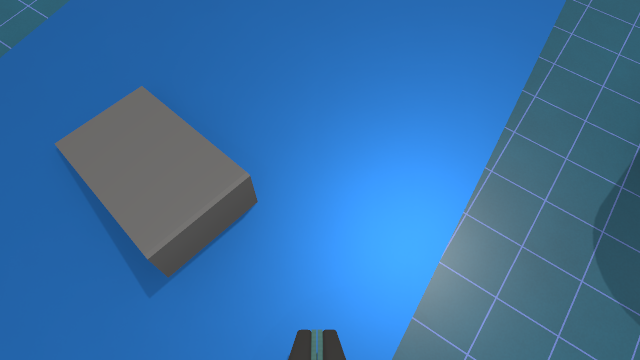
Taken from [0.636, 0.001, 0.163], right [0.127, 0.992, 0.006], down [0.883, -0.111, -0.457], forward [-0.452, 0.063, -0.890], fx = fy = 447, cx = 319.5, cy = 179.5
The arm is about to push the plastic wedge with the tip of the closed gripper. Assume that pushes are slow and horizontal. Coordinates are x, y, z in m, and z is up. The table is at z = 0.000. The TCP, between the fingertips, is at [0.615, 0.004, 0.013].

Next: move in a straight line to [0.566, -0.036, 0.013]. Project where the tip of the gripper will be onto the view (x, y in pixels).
[193, 209]

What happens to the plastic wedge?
It slides along with almost no turn.

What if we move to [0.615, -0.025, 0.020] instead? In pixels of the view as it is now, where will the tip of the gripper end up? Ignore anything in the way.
[222, 345]

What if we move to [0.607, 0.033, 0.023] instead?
[406, 291]
